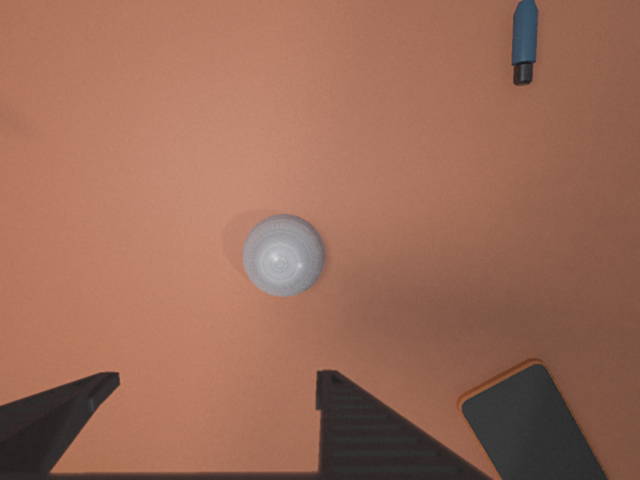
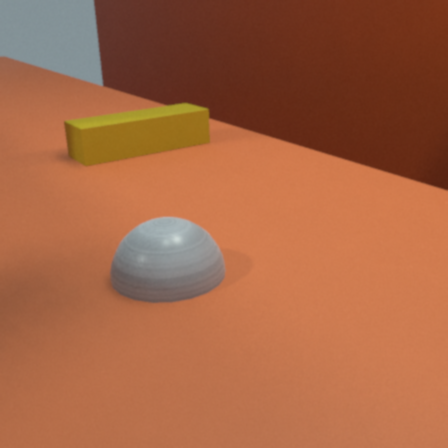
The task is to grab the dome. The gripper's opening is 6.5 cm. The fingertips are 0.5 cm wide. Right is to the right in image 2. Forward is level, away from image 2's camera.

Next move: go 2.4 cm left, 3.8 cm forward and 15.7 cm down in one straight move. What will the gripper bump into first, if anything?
Nothing
